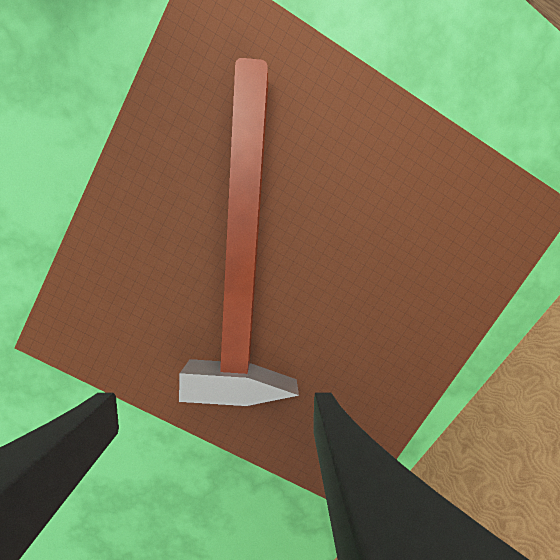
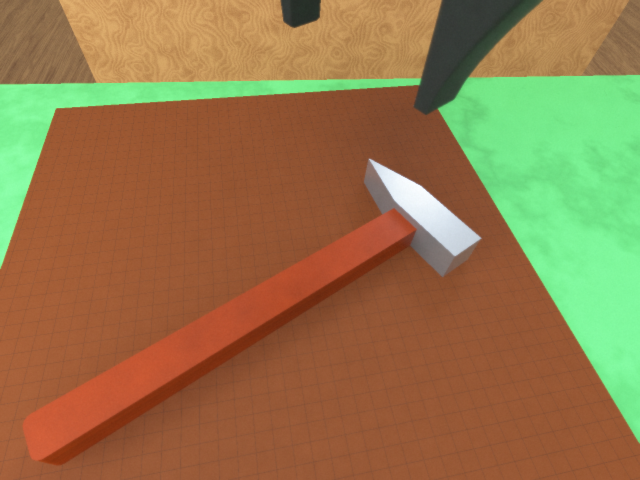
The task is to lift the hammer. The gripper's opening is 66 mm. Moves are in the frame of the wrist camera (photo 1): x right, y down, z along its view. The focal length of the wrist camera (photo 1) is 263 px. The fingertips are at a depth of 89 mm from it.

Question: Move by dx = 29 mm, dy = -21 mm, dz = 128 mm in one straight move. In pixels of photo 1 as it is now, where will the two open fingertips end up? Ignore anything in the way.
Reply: (248, 308) and (329, 309)

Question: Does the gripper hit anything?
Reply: Yes
